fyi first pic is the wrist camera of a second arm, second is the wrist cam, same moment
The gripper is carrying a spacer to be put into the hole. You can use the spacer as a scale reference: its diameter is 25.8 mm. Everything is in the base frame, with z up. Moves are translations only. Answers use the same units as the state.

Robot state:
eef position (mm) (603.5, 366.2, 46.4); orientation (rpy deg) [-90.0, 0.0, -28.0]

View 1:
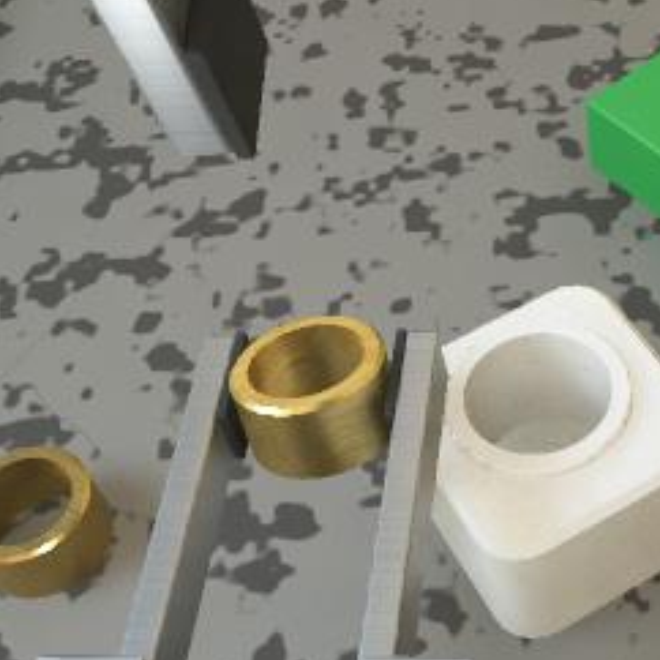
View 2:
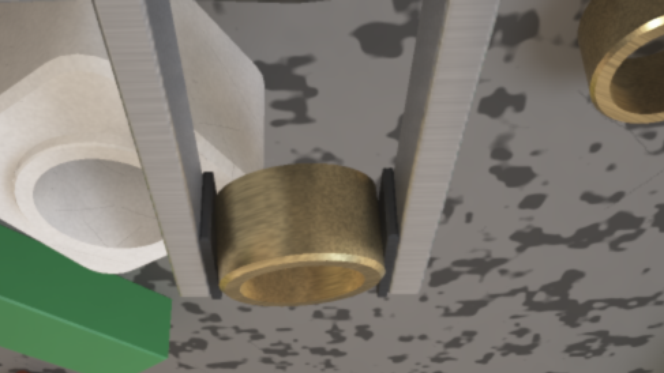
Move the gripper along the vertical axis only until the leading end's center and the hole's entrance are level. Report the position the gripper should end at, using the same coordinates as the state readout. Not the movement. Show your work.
Now at (603.5, 366.2, 46.4)
Move by (0.0, 0.0, -9.3)
x: 603.5 + 0.0 = 603.5
y: 366.2 + 0.0 = 366.2
z: 46.4 - 9.3 = 37.1
Answer: (603.5, 366.2, 37.1)
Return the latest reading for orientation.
[-90.0, 0.0, -28.0]
